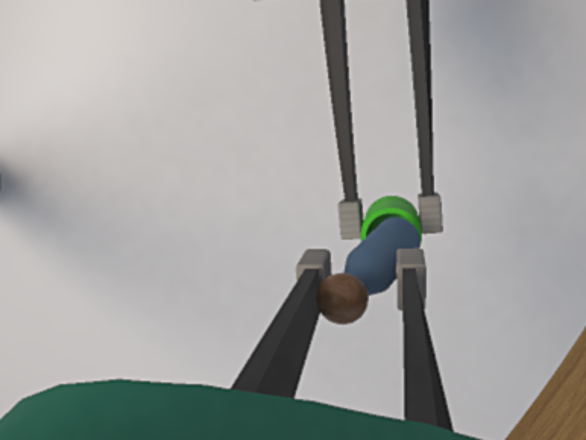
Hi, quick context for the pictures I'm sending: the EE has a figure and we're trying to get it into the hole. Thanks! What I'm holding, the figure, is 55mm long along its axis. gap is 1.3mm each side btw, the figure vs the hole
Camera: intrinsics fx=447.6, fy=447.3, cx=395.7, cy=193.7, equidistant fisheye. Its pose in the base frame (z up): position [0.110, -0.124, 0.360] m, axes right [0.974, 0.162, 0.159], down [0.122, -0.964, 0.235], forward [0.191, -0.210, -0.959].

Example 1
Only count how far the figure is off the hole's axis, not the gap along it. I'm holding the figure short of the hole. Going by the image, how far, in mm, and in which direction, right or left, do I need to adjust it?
3.3 mm, left
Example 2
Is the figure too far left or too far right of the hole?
right
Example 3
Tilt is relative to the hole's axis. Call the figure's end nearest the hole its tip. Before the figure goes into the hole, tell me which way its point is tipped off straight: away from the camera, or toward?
Toward
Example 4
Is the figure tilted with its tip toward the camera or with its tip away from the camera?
It's tilted 8.8° with its tip toward the camera.
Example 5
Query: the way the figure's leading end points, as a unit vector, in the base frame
[0.50, 0.20, -0.84]
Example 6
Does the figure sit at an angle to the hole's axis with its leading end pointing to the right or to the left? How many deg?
22.3 degrees right
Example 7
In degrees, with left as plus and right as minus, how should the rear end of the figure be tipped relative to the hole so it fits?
-22.3°
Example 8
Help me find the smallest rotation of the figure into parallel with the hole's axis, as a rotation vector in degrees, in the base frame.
[-11, 21, -2]
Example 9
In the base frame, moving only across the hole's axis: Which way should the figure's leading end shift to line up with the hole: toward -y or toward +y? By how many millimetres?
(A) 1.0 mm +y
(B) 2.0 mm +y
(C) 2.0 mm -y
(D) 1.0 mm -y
C
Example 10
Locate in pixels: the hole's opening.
(391,237)
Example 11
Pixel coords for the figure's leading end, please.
(399,238)
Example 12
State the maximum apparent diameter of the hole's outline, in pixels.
51
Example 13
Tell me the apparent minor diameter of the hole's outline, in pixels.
48
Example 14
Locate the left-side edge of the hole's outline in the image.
(365,237)
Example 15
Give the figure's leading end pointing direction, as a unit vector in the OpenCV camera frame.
[0.39, -0.33, 0.86]
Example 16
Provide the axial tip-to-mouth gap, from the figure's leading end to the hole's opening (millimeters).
5.2
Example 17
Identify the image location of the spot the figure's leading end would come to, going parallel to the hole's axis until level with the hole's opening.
(399,234)
